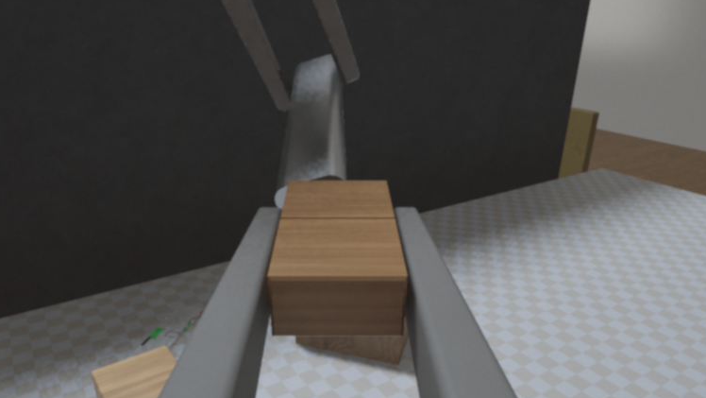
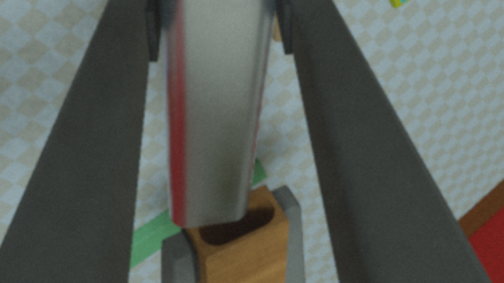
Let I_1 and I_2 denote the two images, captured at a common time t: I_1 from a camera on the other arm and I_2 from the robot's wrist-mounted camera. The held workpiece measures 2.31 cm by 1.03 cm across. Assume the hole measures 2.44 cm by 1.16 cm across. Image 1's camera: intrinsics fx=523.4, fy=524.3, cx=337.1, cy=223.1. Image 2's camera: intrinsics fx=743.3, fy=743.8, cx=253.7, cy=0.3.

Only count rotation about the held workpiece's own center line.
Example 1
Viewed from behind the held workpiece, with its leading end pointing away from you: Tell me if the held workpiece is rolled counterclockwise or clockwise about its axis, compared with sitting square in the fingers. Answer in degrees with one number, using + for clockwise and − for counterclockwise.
-6.2
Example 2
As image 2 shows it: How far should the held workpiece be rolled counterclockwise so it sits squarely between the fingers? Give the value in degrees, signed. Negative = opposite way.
-6.2
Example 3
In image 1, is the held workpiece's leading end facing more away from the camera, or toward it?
Toward
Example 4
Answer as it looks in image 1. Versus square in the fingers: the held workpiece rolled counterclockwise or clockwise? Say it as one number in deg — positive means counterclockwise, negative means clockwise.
-6.2
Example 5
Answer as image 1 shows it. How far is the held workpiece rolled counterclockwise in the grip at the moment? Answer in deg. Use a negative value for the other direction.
-6.2
